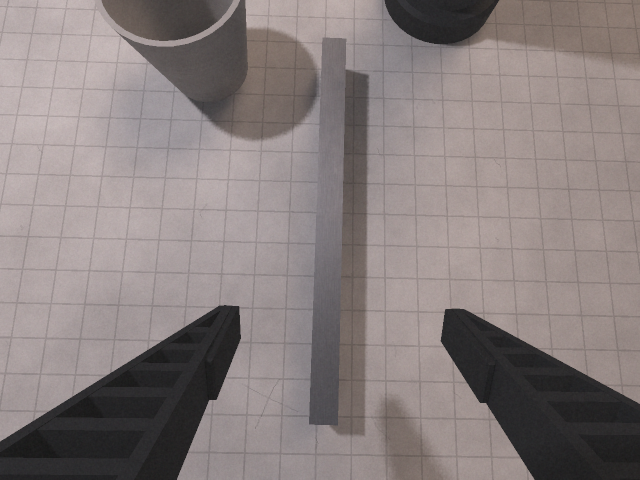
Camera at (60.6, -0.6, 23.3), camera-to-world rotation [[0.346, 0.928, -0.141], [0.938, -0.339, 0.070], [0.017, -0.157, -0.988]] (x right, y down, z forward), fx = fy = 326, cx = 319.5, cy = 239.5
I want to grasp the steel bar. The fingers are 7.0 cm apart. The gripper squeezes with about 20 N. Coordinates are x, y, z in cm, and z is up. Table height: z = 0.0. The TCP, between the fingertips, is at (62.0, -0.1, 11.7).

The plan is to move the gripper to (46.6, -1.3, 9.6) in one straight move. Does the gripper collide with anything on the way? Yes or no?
No
